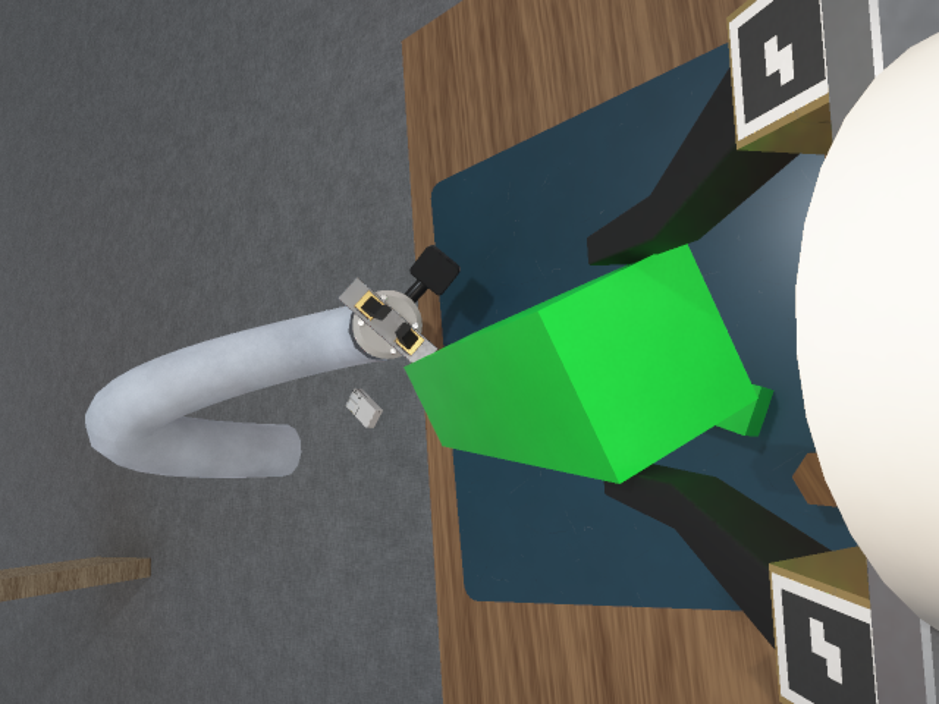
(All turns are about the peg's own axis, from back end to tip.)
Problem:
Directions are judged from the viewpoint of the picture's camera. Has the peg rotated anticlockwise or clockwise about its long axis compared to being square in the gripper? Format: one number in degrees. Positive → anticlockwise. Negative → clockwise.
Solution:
22
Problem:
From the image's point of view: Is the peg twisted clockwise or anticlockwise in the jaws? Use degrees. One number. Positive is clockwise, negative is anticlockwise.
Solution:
-22
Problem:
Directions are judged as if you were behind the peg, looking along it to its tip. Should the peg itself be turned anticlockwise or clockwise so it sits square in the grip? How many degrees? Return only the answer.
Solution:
22 degrees clockwise
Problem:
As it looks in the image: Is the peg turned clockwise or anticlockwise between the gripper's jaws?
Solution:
Anticlockwise
